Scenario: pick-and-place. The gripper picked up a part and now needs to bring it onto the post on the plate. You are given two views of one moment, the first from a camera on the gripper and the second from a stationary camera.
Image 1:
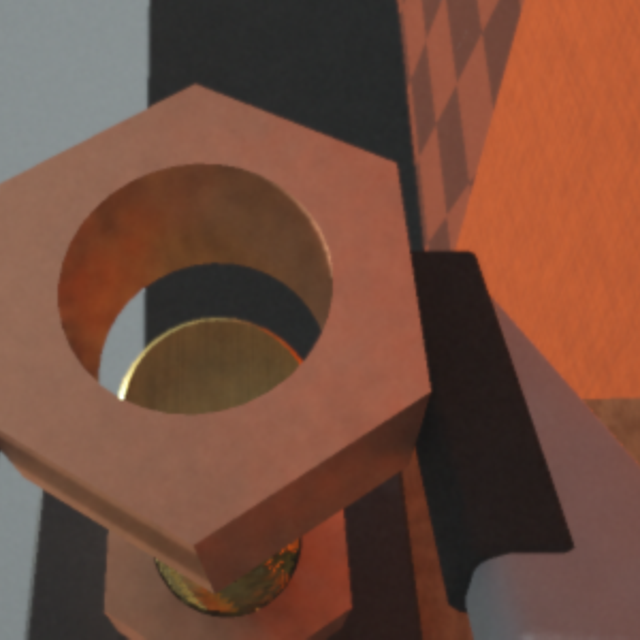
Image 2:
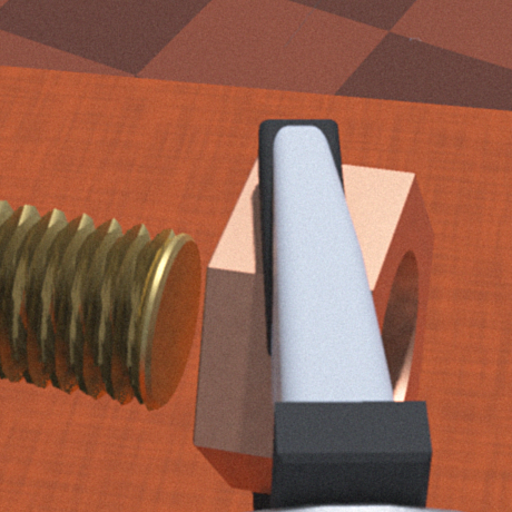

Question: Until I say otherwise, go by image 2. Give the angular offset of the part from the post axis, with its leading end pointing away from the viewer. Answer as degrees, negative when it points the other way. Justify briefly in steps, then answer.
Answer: Leading end at (242, 323)
10 mm back along its center line: (332, 337)
If it were straight, that would be at (333, 340)
The difference has a component of 0.7 px toward the viewer
At about 1.56 px/mm, that's 0.7 / 1.56 = 0.4 mm
Its rear end leans asin(0.4 / 10) = 2° that way, so its leading end points away from the viewer
So: 2
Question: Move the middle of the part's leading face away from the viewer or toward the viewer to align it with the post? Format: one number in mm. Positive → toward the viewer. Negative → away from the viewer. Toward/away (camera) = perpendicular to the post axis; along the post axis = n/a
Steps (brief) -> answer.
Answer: Image 2: leading end at (242, 323), post at (177, 322)
Image 1: leading end at (213, 365), post at (217, 409)
Let g be the gap along the axis, d the offset away from image 2's camera, and s the offset downward in image 2
s ≈ -1.2 mm
In image 2 it looks 6.9 mm out along the axis: 0.97 g + 0.24 d = 6.9
In image 1 it looks -0.1 mm across the axis (right is positive): 0.74 d + 0.67 s = -0.1
Solving: g = 6.9 mm, d = 1.0 mm
So: 1.0
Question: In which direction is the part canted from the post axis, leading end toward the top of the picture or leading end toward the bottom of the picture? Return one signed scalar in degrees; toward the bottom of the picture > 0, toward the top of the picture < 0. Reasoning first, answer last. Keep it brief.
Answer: Leading end at (242, 323)
10 mm back along its center line: (332, 337)
If it were straight, that would be at (333, 340)
The difference has a component of 3.3 px toward the top of the picture
At about 9.42 px/mm, that's 3.3 / 9.42 = 0.4 mm
Its rear end leans asin(0.4 / 10) = 2° that way, so its leading end points toward the bottom of the picture
So: 2
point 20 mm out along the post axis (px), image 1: (211, 318)
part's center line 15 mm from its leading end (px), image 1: (196, 290)
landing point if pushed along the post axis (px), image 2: (181, 312)
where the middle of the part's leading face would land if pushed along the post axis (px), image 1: (215, 393)
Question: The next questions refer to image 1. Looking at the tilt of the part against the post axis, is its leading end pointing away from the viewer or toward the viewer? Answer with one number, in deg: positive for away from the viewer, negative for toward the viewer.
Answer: 0
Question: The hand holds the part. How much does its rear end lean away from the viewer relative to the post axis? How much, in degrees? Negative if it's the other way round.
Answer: 0
